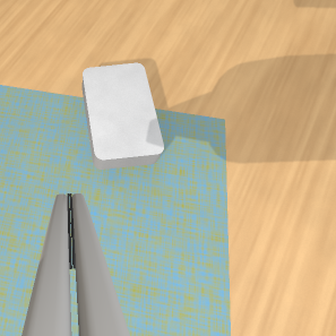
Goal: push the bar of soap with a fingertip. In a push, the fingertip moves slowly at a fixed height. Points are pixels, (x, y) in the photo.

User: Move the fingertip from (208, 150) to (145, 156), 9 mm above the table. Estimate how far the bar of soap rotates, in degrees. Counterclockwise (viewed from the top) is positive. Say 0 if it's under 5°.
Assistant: -15
